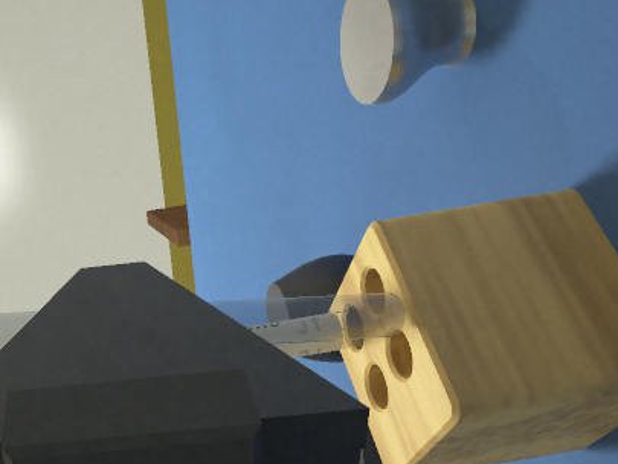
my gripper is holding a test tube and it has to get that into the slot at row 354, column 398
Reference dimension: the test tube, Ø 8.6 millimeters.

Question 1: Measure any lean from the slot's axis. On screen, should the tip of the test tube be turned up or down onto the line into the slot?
up
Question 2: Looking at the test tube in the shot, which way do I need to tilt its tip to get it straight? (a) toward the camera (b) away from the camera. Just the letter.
a
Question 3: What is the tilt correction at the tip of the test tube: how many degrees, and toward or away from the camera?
7° toward the camera
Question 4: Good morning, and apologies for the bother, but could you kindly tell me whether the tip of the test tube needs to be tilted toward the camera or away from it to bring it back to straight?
Toward
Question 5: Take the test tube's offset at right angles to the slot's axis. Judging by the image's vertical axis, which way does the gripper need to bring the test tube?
Down
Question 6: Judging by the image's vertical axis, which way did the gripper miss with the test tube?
Up
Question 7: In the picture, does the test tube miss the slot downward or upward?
It misses upward in the picture.
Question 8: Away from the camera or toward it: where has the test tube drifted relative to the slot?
Toward it
